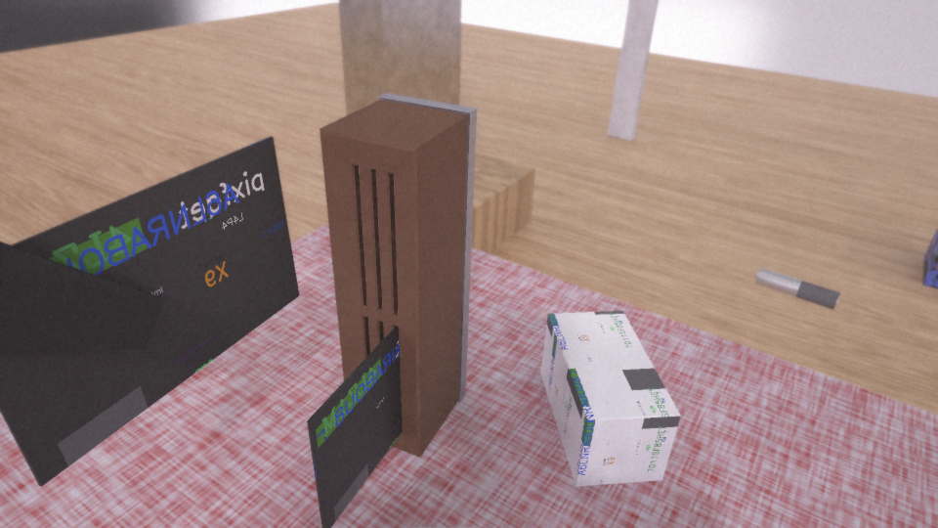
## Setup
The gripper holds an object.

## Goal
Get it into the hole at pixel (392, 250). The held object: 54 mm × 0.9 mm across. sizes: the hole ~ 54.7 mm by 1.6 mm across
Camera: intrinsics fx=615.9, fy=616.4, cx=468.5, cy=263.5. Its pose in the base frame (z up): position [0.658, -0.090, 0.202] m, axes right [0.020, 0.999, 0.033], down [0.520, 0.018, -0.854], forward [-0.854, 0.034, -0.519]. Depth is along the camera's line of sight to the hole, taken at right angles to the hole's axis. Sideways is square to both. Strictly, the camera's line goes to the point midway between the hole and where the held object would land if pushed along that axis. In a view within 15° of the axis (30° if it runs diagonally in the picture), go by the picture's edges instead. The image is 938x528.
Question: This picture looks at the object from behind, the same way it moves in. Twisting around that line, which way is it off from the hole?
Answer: Counterclockwise.
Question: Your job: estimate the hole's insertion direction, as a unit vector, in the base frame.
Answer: [-0.90, 0.43, 0.00]
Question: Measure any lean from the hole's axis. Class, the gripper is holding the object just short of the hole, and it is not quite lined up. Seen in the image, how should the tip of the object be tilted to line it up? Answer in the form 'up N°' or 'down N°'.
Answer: up 2°
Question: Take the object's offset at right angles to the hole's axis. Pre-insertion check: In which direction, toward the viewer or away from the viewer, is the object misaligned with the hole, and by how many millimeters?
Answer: Away from the viewer, 7 mm
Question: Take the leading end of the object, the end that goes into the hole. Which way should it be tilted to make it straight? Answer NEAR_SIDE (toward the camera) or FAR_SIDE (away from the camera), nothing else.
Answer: FAR_SIDE
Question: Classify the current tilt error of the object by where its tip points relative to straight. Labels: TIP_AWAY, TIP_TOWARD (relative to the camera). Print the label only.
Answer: TIP_TOWARD
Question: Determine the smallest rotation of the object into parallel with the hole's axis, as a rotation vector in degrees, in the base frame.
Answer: [0, 0, 3]
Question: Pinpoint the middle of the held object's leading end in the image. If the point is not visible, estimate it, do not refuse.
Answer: (286,221)
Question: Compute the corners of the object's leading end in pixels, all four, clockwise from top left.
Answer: (272,140), (274,141), (299,291), (297,291)
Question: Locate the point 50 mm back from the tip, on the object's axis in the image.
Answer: (146,303)
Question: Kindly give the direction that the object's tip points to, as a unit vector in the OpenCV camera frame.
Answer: [0.46, -0.45, 0.77]
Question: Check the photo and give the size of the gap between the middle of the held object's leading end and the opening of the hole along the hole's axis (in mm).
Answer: 23 mm
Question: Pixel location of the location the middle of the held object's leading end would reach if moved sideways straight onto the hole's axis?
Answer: (354,283)
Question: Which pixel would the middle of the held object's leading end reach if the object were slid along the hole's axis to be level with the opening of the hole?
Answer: (331,193)
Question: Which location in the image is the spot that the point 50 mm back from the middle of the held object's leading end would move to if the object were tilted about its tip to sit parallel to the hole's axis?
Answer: (153,305)
